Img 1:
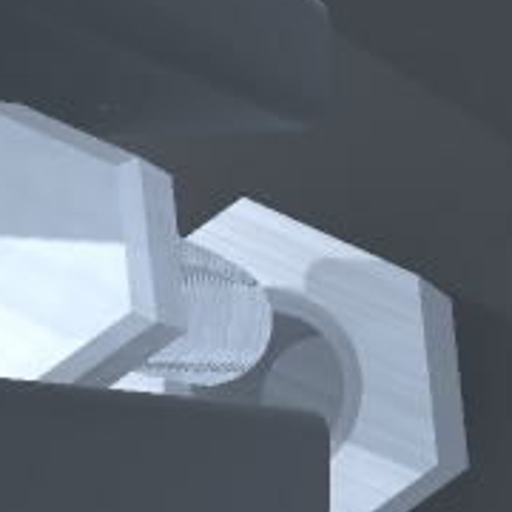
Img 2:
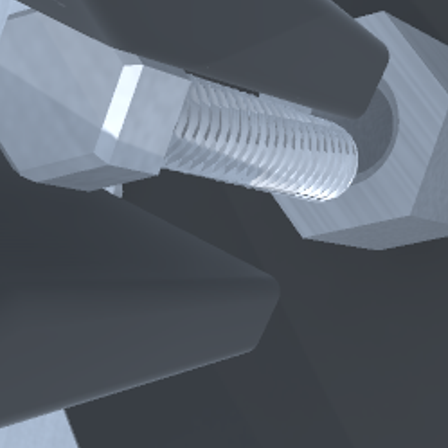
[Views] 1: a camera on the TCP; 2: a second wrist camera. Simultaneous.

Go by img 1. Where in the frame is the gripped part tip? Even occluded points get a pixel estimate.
[209, 321]
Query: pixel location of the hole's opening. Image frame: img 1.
[263, 386]
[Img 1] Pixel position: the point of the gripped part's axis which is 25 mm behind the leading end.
[10, 255]
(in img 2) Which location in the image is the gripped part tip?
[324, 162]
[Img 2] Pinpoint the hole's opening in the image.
[342, 124]
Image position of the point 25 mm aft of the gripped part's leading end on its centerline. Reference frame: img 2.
[66, 90]
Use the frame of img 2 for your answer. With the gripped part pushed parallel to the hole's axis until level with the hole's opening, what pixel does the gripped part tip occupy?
[345, 168]
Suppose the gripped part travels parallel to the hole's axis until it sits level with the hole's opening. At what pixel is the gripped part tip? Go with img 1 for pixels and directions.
[225, 326]
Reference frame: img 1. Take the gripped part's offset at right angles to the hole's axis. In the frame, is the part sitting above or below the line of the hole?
Above
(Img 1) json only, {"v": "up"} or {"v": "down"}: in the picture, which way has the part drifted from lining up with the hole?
{"v": "up"}
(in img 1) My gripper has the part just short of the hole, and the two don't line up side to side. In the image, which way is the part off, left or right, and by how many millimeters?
Left, 2 mm
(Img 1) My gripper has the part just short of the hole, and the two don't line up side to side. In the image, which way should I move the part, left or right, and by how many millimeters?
Right, 2 mm
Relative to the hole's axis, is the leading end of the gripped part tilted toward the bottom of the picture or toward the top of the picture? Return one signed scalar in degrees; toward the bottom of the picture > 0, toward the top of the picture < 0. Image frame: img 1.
0
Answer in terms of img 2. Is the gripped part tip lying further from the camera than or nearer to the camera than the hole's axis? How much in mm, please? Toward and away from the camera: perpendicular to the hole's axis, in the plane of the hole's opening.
nearer, 1 mm
